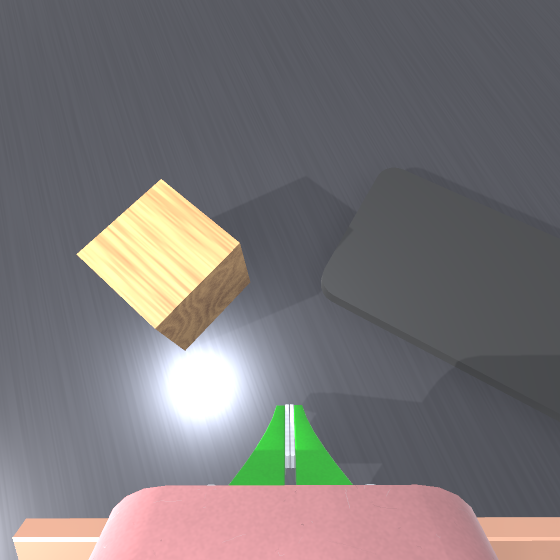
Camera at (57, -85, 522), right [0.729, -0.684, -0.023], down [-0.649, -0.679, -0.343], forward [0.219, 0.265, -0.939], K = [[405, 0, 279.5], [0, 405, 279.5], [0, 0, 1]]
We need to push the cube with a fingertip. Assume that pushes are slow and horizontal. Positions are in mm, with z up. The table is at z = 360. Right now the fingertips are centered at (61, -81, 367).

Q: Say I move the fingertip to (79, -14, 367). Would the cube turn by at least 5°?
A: Yes.

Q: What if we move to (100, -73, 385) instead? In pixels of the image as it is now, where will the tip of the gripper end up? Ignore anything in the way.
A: (352, 311)

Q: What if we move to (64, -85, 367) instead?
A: (303, 414)

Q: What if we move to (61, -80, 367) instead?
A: (287, 408)

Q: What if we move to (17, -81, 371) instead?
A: (192, 506)
